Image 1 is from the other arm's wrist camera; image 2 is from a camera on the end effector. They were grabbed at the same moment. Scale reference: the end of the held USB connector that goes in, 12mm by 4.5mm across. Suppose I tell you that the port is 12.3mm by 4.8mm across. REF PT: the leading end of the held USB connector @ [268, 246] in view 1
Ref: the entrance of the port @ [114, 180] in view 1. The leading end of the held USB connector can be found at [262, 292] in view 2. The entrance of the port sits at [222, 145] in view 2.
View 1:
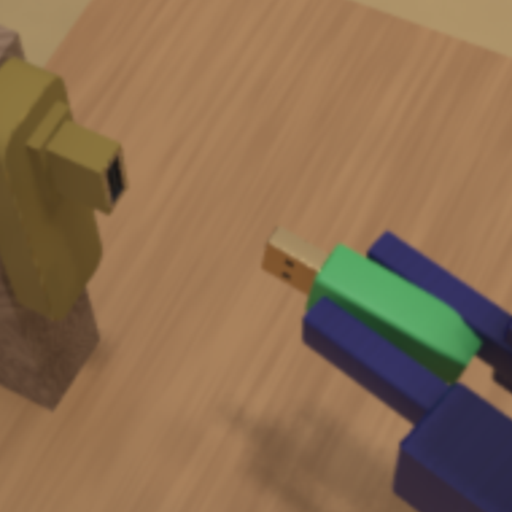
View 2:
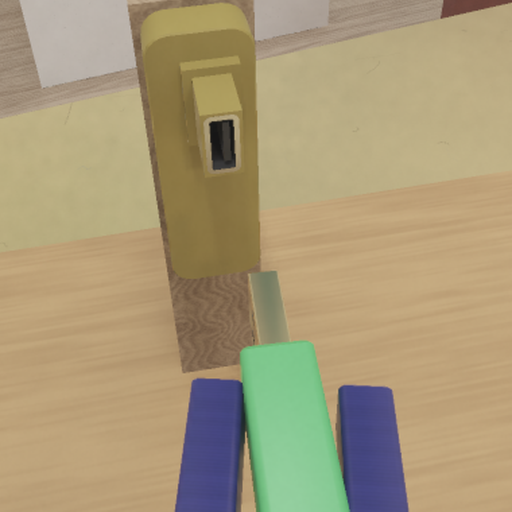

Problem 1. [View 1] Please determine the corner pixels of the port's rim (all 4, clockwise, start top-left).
[117, 154], [123, 188], [112, 205], [105, 171]
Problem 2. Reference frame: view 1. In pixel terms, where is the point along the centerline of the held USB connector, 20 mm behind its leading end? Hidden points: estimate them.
[355, 297]
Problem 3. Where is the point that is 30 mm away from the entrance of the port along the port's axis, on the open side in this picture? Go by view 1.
[243, 237]
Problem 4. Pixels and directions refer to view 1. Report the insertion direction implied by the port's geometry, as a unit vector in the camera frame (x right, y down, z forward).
[-0.87, -0.43, 0.26]
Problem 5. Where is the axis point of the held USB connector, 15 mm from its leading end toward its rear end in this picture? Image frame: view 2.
[279, 389]
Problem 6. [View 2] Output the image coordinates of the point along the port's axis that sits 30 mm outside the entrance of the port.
[250, 263]
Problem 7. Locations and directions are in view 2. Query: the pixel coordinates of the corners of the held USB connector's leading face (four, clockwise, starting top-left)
[247, 272], [278, 268], [276, 310], [248, 314]
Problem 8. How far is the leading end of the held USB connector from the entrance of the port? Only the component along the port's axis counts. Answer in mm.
35.3 mm
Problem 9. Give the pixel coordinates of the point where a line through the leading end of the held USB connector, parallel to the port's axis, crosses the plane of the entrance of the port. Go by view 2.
[227, 147]
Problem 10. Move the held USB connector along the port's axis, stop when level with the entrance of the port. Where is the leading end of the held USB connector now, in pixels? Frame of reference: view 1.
[117, 179]
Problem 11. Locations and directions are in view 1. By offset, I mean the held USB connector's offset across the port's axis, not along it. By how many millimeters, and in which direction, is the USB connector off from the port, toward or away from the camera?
1.0 mm away from the camera
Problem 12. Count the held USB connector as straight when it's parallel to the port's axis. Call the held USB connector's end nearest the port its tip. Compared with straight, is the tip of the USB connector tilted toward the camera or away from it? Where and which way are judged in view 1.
The tip is tilted 5° toward the camera.
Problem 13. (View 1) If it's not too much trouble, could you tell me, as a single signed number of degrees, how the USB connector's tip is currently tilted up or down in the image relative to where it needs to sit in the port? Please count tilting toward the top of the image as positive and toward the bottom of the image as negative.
+6°
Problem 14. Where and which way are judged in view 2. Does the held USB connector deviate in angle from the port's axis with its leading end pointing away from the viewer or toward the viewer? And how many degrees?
7 degrees toward
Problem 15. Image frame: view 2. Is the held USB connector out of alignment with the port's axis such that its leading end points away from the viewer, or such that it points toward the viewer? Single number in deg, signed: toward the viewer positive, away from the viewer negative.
7
